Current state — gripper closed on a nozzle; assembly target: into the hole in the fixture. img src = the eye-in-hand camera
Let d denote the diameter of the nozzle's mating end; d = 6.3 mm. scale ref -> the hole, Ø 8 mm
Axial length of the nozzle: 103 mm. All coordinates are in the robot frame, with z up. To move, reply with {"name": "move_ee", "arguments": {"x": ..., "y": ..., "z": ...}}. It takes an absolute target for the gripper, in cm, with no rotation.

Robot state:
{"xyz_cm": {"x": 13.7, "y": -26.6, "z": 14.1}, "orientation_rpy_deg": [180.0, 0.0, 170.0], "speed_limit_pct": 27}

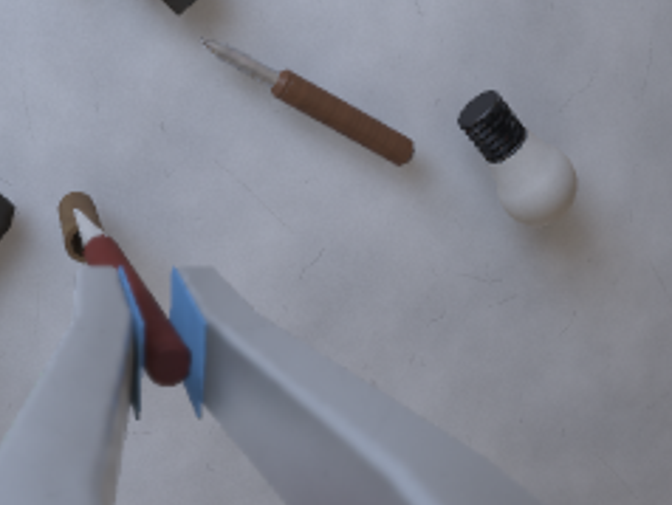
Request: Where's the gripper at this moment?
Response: {"x": 13.7, "y": -26.6, "z": 14.1}
